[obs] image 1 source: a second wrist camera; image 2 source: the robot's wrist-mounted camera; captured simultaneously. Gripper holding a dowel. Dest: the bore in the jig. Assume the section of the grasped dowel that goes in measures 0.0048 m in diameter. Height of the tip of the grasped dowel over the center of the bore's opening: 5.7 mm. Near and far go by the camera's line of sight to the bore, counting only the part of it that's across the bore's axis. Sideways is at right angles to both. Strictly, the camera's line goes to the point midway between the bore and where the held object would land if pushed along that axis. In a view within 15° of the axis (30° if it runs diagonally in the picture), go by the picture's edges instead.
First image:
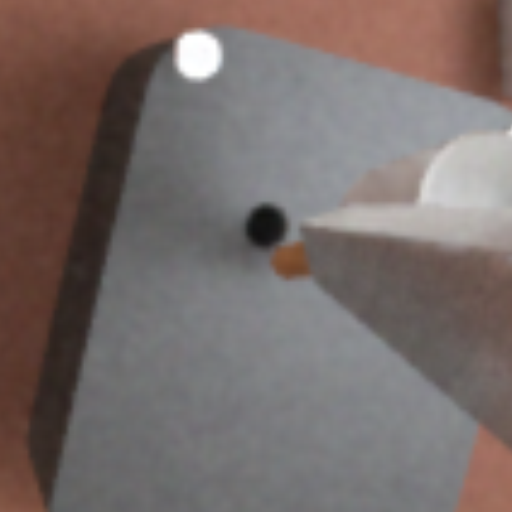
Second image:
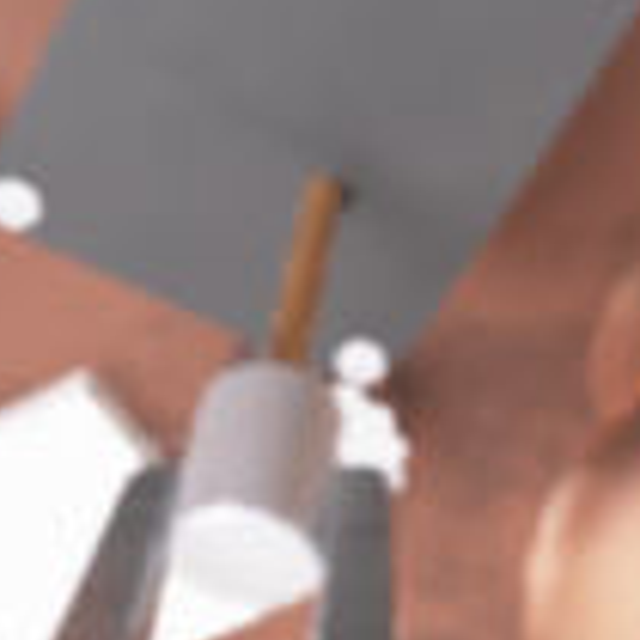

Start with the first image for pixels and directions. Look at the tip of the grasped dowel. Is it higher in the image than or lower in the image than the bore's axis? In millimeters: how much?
lower, 4 mm
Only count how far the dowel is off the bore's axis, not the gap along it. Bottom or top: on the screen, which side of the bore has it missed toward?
bottom
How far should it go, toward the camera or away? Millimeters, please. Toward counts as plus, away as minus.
+3 mm
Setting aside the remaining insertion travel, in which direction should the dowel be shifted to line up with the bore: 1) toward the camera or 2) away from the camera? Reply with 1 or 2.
1
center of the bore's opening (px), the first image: (266, 227)
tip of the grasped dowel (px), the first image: (287, 262)
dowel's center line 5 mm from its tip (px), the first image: (299, 259)
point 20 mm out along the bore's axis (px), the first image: (313, 243)
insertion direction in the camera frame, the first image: [-0.27, -0.04, 0.96]
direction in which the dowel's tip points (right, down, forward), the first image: [-0.28, 0.16, 0.95]
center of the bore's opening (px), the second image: (330, 199)
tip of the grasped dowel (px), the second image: (324, 191)
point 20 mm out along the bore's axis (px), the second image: (317, 281)
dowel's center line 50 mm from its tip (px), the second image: (256, 495)
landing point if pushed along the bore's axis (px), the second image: (328, 169)
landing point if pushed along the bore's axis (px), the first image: (275, 257)
